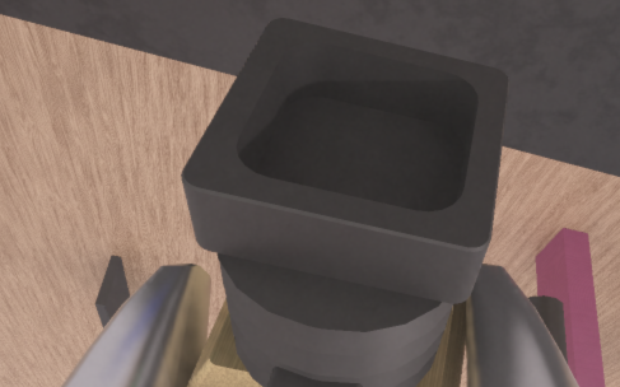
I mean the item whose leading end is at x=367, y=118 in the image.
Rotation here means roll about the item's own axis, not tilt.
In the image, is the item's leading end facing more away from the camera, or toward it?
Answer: Toward

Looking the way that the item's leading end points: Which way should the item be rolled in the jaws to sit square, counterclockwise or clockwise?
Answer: Clockwise

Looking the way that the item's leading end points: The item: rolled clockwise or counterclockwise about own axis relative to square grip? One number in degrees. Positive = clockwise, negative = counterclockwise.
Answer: -8.1

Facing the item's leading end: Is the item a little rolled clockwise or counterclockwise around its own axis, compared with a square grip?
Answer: Clockwise
